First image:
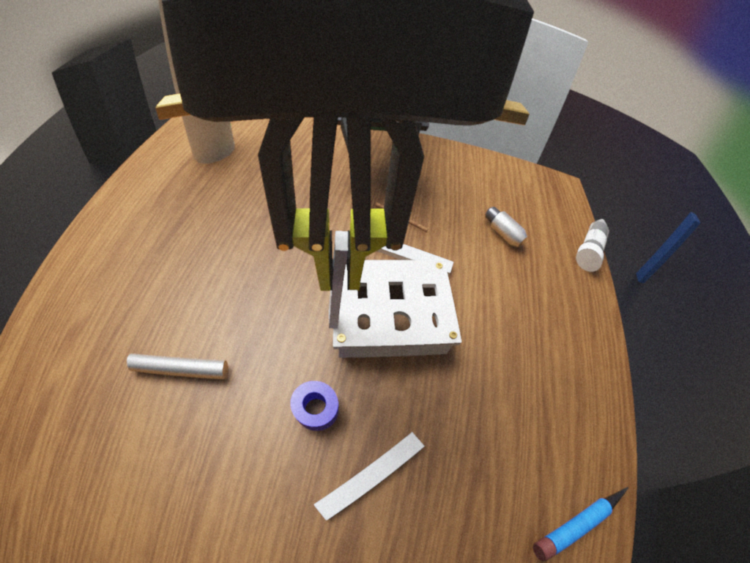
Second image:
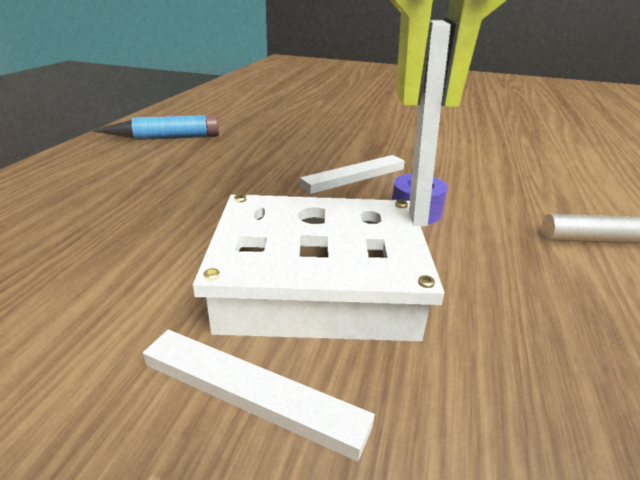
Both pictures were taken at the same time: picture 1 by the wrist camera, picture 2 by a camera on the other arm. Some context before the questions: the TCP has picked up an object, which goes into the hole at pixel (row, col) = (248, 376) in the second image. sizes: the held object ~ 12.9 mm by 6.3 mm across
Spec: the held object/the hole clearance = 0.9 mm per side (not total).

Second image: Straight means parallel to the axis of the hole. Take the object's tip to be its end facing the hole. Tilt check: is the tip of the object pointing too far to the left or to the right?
right

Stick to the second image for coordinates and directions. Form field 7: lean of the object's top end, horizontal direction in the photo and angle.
Left, 4°

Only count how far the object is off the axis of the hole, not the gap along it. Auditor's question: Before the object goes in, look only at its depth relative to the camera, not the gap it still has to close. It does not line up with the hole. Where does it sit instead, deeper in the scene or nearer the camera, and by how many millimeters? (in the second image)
Deeper in the scene, 29.3 mm

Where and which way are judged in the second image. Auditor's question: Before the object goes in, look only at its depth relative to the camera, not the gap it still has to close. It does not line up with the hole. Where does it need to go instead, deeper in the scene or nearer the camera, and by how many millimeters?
Nearer the camera, 29.3 mm

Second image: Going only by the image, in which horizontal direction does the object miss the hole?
Rightward

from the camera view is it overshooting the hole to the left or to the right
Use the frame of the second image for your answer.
to the right

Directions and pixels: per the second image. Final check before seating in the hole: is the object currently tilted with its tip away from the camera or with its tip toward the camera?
It is tilted with its tip 2° away from the camera.

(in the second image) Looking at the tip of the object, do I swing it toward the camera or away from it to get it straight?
Toward
